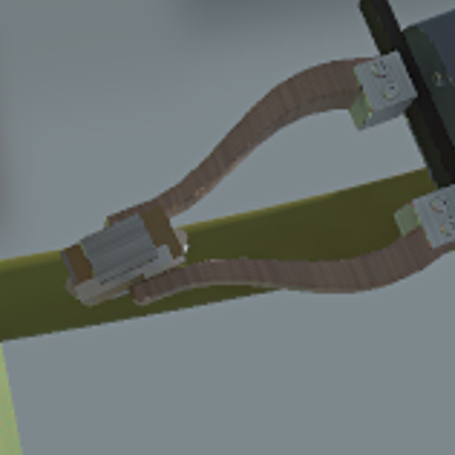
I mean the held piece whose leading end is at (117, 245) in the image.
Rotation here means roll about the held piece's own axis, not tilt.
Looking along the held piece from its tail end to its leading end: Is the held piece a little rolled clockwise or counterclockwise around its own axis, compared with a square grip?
Clockwise
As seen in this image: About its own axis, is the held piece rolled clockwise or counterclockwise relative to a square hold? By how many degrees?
Counterclockwise, 4°
